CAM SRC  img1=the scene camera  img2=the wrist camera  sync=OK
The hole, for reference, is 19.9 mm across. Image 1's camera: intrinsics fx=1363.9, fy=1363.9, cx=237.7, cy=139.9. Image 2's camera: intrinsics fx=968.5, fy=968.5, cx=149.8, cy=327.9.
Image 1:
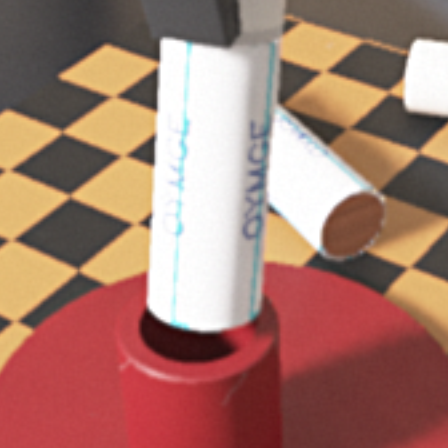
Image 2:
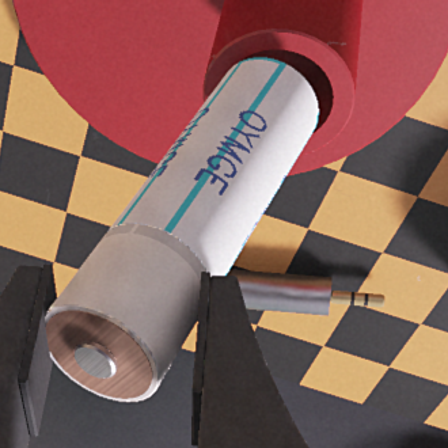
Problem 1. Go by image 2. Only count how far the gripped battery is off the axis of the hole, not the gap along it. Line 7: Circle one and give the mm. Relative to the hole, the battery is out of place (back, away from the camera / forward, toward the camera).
Forward, toward the camera, 1 mm
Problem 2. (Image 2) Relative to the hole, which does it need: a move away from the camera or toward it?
away
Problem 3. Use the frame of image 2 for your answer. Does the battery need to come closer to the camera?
No.
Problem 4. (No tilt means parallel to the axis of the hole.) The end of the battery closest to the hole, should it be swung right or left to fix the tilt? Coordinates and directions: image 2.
It should be swung left.
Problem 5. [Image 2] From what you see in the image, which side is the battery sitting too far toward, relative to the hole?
The left
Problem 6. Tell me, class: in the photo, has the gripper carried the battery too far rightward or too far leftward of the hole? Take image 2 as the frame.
It has carried it too far leftward.
